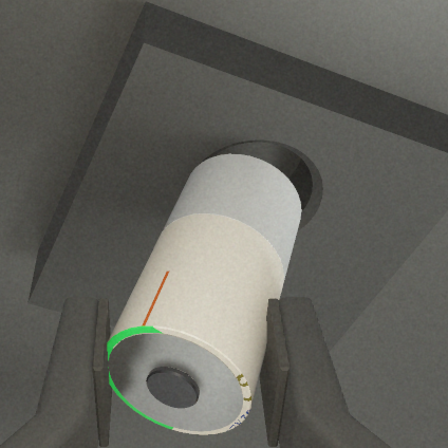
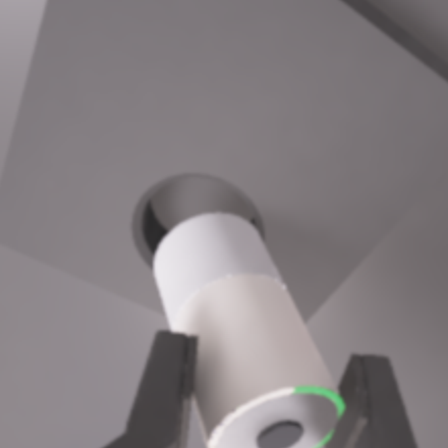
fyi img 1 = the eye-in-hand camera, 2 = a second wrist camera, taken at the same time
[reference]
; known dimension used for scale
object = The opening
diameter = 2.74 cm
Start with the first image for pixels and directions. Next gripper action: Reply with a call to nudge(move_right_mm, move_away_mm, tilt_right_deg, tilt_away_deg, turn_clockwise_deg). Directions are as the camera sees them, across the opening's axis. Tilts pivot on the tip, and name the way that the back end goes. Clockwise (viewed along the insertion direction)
nudge(2.7, 3.2, 18, 5, 0)
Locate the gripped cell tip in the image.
(242, 202)
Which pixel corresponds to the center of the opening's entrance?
(253, 195)
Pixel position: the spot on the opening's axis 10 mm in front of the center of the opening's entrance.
(258, 225)
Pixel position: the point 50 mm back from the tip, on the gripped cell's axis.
(173, 384)
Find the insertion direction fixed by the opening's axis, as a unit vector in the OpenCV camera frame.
[0.00, -0.57, 0.82]
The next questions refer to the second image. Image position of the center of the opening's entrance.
(198, 236)
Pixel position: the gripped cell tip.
(209, 260)
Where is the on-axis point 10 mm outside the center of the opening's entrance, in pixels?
(194, 261)
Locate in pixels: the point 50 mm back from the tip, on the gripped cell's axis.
(278, 434)
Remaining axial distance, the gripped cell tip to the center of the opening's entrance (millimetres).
5.3 mm
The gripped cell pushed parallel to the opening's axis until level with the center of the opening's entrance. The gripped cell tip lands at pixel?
(210, 247)
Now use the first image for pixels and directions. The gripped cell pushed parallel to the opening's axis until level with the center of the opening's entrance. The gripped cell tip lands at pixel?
(240, 186)
